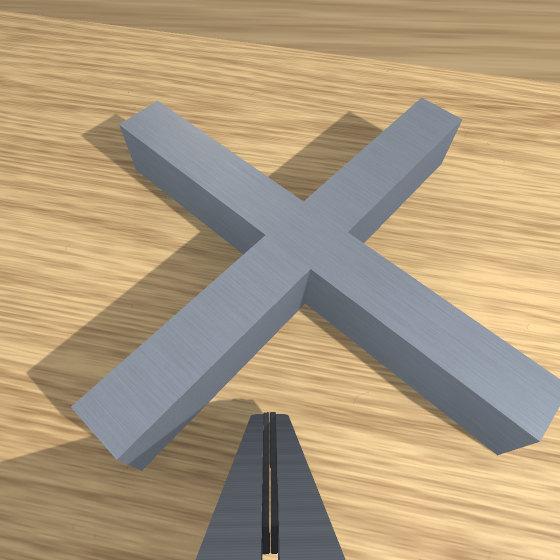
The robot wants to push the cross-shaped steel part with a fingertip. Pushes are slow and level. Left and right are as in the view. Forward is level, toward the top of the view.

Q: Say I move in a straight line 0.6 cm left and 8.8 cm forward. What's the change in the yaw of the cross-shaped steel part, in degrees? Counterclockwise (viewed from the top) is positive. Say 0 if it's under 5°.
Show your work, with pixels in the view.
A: The push goes from (269, 424) to (257, 193).
In the view, it goes mostly up.
The center of mass is at (304, 253). Projected to the push's height, it's at (303, 264).
The push's line passes left of the center of mass.
Pushing up, left of the center of mass, turns it clockwise.
Answer: -32

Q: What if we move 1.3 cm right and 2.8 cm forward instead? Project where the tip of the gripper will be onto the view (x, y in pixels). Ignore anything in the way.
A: (309, 335)
